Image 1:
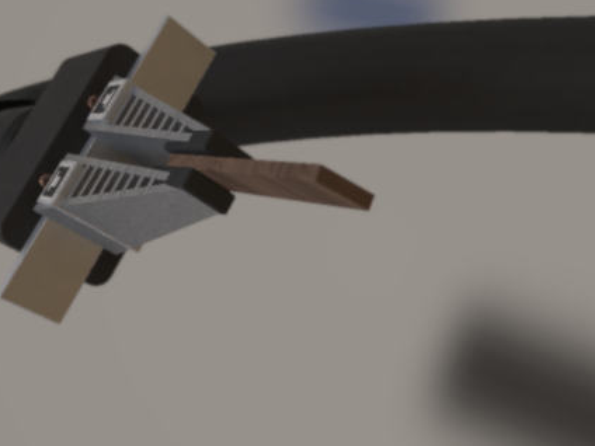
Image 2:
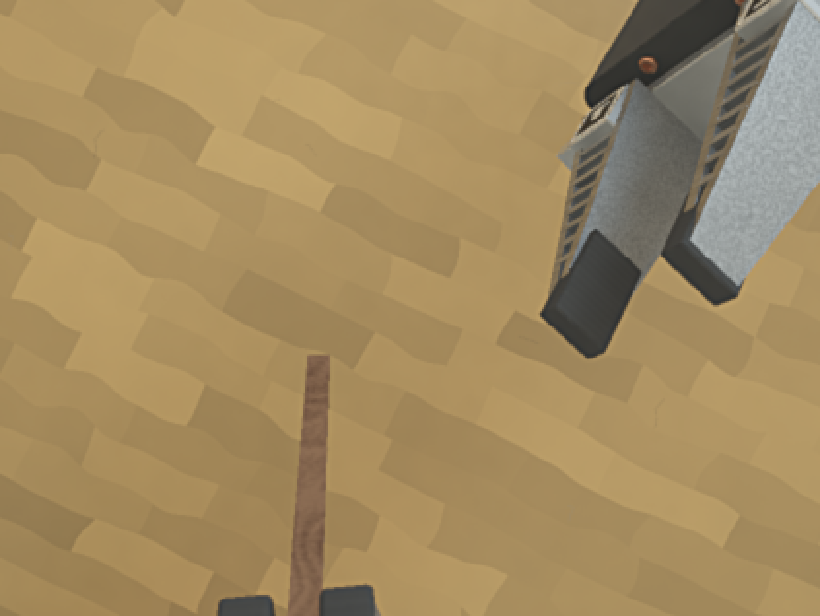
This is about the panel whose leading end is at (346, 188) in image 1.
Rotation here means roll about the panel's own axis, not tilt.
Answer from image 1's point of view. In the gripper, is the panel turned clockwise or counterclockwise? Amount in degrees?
counterclockwise, 7°
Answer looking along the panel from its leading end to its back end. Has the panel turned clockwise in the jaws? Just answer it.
no
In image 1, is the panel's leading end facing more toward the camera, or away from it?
toward
